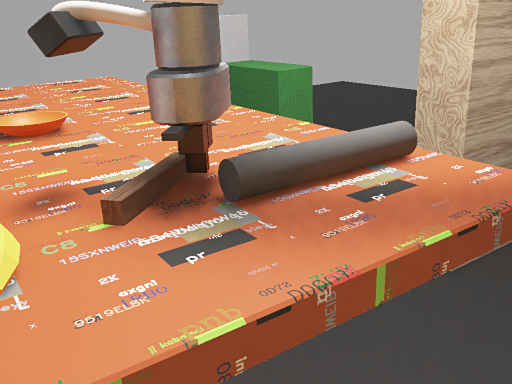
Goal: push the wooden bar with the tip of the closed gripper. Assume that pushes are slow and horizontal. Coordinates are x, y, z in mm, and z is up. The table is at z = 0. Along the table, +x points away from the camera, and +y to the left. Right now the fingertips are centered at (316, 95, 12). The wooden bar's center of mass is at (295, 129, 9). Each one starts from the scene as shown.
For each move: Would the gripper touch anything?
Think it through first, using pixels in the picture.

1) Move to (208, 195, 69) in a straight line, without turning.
Path of the gripper's tip: (198, 171) to (7, 141)
Height above the table: 12 mm to 69 mm
Nothing is in the way.
Answer: No

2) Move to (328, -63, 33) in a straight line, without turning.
Path of the gripper's tip: (198, 171) to (382, 136)
Height above the table: 12 mm to 33 mm
After 51 mm, a finger hits the rod at (266, 155).
Answer: Yes
